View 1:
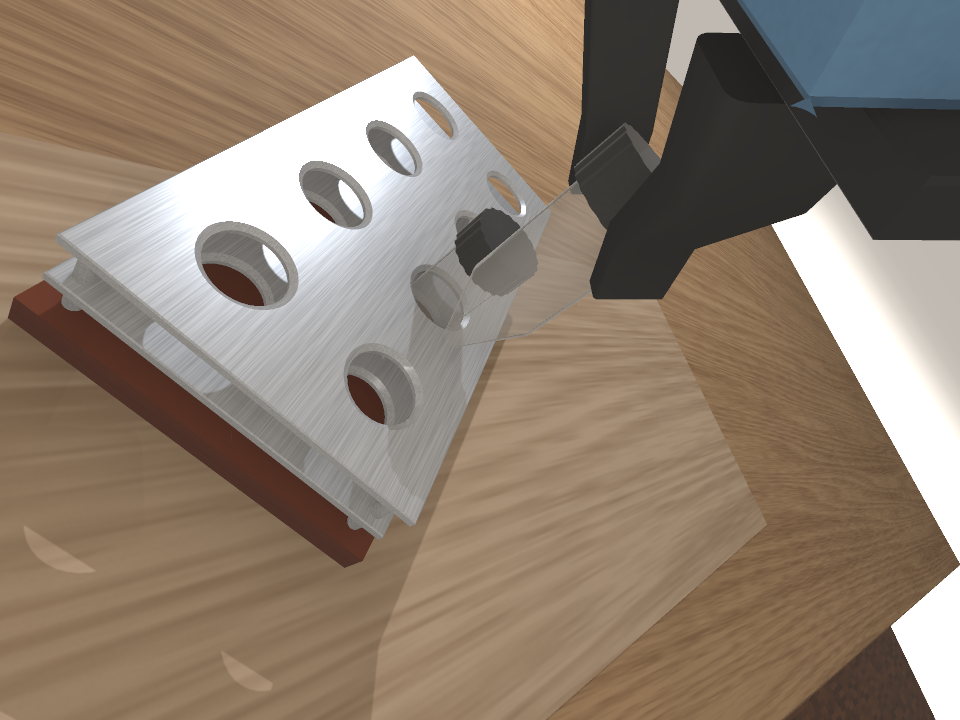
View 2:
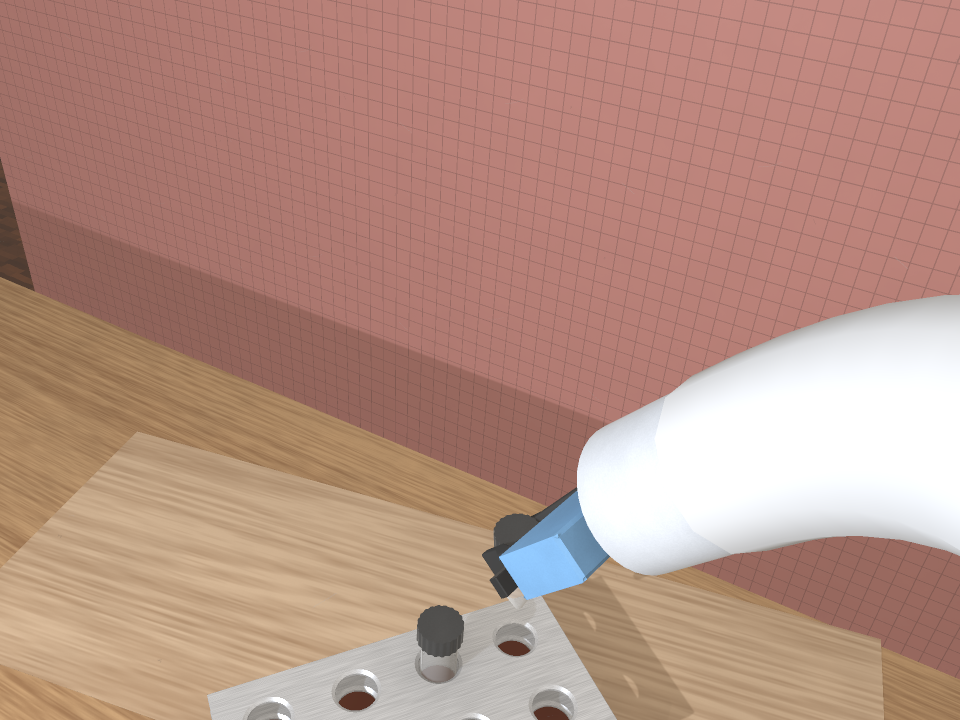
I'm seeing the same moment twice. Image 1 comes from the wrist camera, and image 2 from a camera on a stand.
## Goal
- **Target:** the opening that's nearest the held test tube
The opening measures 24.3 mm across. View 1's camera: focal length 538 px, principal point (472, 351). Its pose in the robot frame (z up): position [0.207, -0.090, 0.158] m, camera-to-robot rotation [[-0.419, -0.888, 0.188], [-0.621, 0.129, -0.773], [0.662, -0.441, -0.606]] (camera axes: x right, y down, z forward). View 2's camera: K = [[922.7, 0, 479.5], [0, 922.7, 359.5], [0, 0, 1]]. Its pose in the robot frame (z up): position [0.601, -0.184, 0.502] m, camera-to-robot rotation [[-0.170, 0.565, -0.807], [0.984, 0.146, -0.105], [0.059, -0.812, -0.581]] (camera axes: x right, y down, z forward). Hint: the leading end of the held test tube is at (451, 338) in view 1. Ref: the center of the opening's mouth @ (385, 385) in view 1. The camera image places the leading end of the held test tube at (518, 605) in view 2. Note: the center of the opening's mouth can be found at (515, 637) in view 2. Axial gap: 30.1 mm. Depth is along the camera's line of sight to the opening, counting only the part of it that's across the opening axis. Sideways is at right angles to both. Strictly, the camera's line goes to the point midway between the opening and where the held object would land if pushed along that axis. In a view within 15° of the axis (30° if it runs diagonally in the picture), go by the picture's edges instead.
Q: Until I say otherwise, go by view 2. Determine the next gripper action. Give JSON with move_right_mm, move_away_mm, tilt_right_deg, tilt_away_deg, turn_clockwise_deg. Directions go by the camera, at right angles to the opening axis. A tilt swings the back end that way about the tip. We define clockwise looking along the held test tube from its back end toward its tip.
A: {"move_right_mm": 0.6, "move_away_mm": 0.0, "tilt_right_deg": 5, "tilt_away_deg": 3, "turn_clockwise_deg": 0}
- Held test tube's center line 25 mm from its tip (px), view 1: (521, 285)
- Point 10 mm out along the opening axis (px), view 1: (405, 371)
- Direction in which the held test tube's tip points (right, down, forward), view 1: [-0.69, 0.50, 0.53]
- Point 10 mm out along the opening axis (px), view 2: (516, 627)
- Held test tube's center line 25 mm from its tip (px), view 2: (518, 577)
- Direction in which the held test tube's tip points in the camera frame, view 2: [0.03, 0.79, 0.61]
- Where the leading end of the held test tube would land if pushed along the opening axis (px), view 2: (514, 637)
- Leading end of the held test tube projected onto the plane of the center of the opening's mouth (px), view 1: (387, 384)
